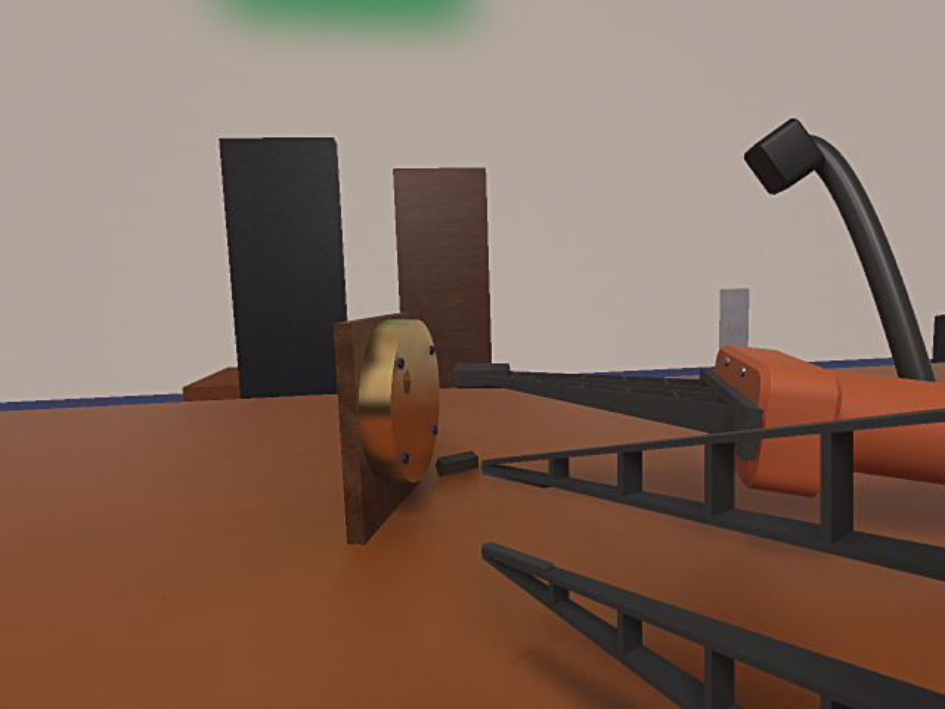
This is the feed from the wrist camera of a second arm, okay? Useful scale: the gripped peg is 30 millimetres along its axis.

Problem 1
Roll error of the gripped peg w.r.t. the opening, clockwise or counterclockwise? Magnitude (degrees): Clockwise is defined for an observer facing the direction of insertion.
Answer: Can't tell exactly from this view: probably between 12° clockwise and 16° counterclockwise. I'd look again from closer, or from another side.
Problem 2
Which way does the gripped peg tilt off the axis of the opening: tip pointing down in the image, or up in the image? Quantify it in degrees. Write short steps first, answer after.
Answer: Tip at (455, 376)
30 mm back along its center line: (508, 376)
If it were straight, that would be at (508, 376)
The difference has a component of 0.0 px down in the image
At about 1.84 px/mm, that's 0.0 / 1.84 = 0.0 mm
Its rear end leans asin(0.0 / 30) = 0° that way
=> 0°
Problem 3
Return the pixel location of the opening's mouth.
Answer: (407, 382)
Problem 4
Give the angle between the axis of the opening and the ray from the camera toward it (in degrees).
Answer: 72
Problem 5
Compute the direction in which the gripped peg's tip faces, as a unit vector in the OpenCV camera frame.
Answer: [-0.98, 0.01, 0.21]
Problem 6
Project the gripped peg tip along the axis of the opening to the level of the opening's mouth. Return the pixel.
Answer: (404, 376)
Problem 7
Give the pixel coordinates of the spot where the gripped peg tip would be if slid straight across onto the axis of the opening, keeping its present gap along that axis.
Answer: (457, 382)
